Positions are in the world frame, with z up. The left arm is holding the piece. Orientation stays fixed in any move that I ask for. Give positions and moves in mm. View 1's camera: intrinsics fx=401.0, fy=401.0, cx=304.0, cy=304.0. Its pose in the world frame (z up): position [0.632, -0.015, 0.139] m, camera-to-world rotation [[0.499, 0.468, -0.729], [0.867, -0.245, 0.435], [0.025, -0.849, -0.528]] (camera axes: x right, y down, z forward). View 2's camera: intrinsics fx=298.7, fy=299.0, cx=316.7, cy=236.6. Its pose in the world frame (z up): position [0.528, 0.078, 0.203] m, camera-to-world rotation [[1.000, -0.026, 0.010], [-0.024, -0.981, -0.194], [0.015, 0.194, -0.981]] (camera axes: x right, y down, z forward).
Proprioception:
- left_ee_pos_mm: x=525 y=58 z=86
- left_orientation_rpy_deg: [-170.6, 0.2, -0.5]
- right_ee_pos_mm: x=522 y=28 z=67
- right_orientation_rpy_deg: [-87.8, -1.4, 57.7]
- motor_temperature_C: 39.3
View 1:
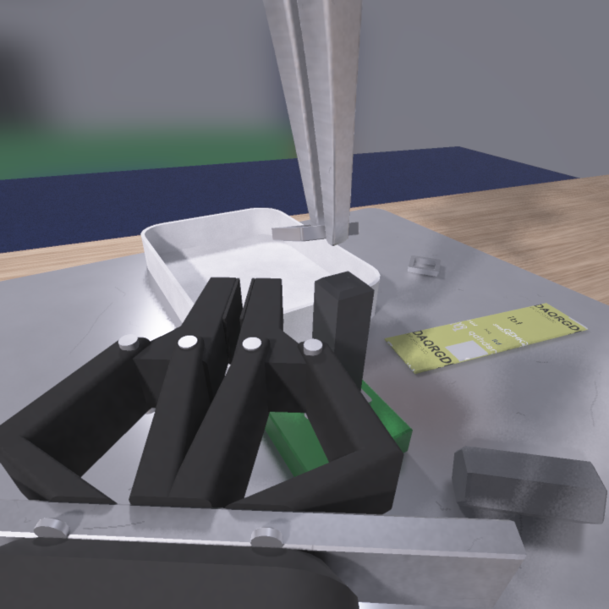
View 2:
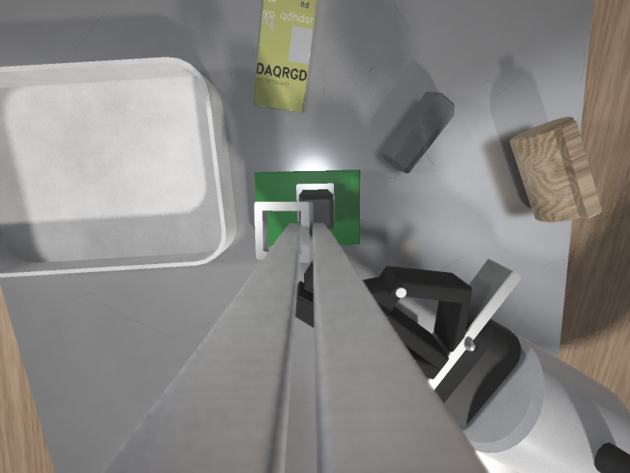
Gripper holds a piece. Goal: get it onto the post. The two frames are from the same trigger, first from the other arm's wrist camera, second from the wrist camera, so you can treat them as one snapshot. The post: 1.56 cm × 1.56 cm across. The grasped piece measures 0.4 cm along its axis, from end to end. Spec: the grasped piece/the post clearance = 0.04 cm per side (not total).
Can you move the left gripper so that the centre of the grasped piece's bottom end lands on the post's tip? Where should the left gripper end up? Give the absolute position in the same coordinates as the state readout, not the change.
x=538 y=63 z=73
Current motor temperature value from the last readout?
39.3 C
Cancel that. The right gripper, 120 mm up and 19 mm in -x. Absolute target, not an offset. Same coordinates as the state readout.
x=503 y=28 z=187
